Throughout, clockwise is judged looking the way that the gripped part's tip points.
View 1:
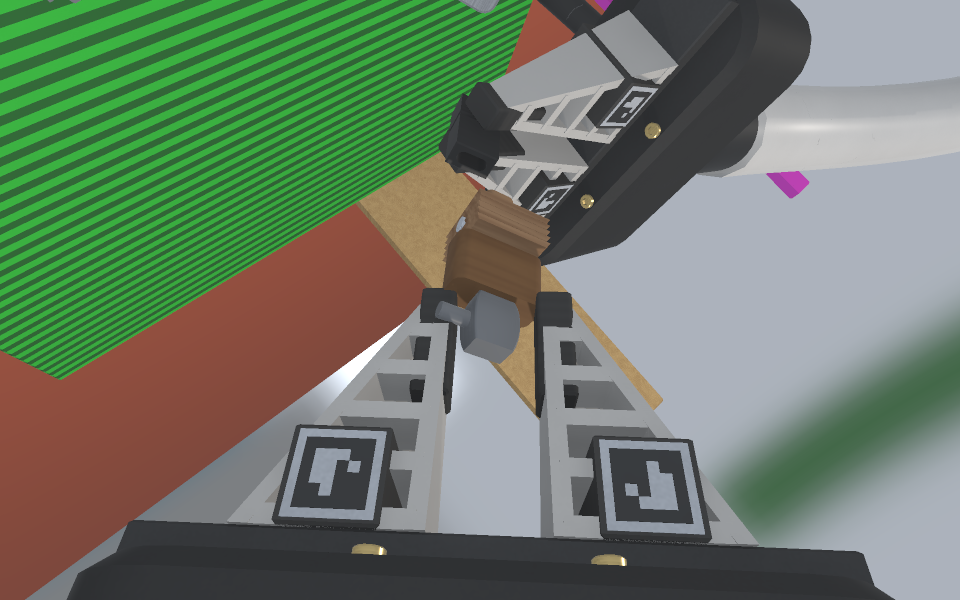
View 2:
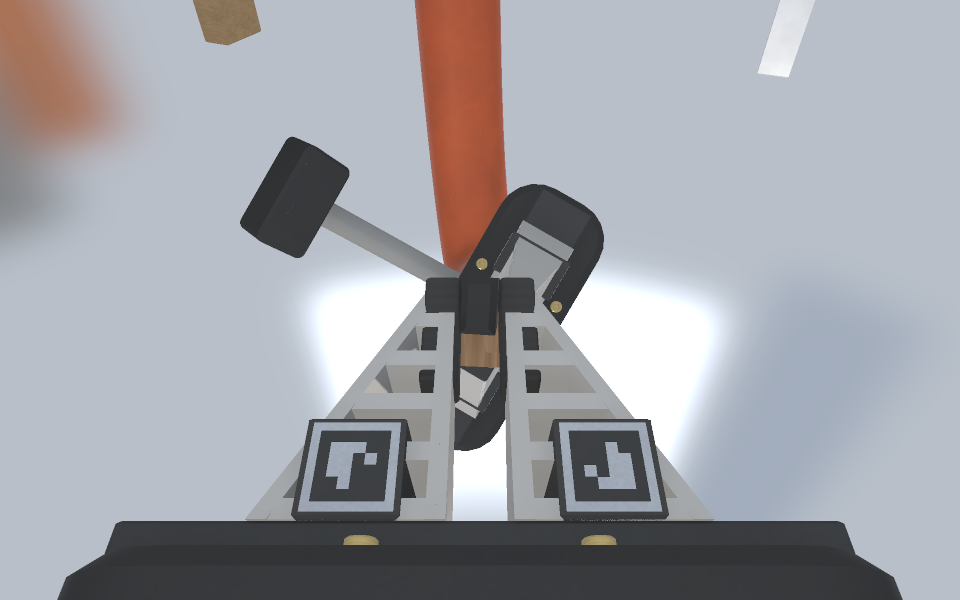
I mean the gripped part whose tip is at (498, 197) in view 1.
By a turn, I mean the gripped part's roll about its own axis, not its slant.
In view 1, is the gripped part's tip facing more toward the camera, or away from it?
away
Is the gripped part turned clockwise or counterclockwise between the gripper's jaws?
clockwise
